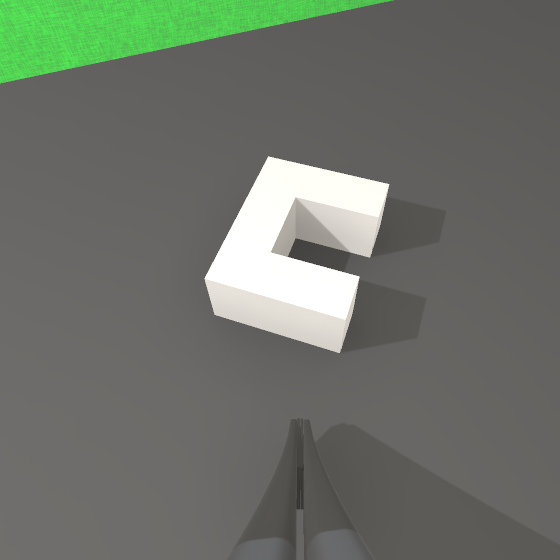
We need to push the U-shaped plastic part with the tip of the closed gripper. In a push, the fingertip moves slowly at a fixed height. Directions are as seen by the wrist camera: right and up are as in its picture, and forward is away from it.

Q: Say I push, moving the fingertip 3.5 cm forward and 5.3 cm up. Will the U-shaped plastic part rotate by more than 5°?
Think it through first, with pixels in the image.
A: The push goes from [299, 437] to [296, 296].
In the image, it goes mostly up.
The center of mass is at [293, 247]. Projected to the push's height, it's at [293, 254].
The push's line passes through the center of mass.
Pushing up, through the center of mass, slides it with almost no turn.
Answer: No
